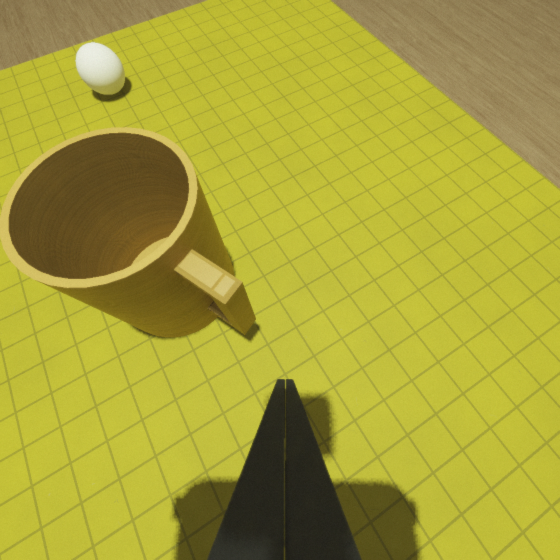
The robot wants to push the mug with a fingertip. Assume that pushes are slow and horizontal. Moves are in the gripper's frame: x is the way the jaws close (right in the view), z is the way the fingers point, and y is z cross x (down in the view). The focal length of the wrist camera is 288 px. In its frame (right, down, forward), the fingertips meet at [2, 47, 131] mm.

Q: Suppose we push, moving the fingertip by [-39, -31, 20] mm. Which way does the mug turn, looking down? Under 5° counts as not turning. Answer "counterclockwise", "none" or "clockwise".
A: none

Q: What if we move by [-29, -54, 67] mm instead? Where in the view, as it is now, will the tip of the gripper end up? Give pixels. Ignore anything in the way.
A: [241, 252]

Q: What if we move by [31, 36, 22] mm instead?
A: [341, 422]

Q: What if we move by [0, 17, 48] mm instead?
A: [285, 367]

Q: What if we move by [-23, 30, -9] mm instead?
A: [233, 456]
